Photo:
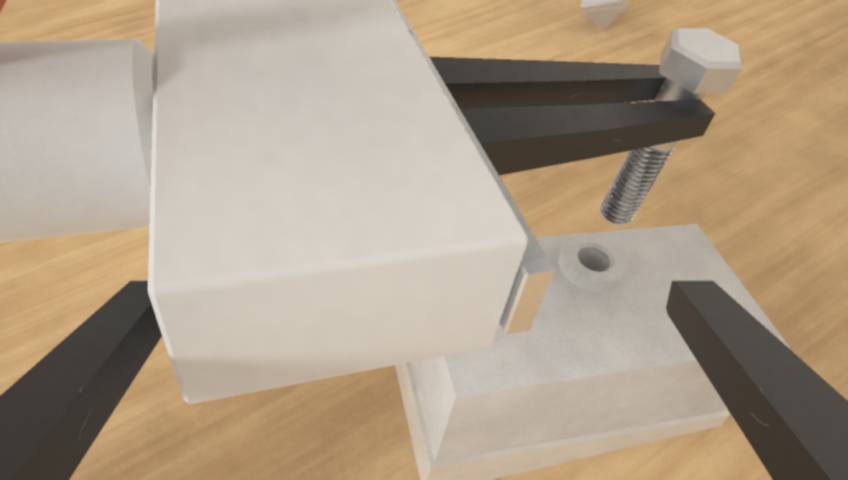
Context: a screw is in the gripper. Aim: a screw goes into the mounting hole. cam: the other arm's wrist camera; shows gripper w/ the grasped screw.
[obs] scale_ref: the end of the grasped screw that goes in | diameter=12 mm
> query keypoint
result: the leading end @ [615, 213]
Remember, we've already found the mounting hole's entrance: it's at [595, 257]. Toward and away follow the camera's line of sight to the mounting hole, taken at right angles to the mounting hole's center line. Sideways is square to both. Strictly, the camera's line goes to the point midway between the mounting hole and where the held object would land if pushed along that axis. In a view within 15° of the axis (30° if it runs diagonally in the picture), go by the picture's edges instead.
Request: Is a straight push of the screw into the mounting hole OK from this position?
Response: Yes. It's lined up and straight, so slide it straight in.

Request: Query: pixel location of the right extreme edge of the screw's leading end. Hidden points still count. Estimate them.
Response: [631, 221]

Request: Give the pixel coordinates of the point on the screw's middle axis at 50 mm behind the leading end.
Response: [681, 93]

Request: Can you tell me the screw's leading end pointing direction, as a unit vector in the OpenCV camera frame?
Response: [-0.14, 0.66, 0.74]

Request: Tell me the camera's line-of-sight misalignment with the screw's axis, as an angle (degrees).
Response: 51 degrees

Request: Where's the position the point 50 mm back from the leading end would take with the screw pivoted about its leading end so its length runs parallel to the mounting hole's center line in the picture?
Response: [677, 88]

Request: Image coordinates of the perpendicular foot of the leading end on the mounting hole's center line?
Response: [616, 214]

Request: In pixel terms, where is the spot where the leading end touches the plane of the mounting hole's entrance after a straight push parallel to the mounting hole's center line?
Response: [594, 256]
